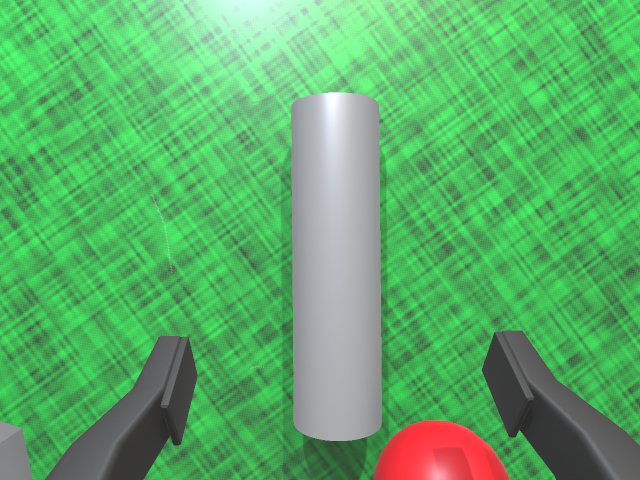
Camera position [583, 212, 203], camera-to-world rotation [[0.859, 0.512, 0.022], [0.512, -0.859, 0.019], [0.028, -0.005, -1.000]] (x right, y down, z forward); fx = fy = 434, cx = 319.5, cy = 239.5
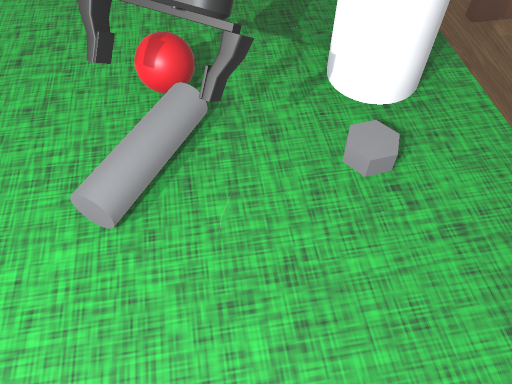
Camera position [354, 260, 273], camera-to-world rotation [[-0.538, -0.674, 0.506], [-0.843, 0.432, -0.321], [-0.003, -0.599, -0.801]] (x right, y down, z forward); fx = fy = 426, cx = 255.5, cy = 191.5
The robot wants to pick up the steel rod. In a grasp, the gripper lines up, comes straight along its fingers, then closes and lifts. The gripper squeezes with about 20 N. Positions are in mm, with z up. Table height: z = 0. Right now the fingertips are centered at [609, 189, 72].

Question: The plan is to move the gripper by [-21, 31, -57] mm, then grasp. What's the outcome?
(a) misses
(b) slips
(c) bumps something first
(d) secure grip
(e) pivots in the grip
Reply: d

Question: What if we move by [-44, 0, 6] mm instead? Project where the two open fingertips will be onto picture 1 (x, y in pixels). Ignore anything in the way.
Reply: [54, 283] and [366, 279]

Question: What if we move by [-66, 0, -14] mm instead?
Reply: [31, 243] and [302, 240]
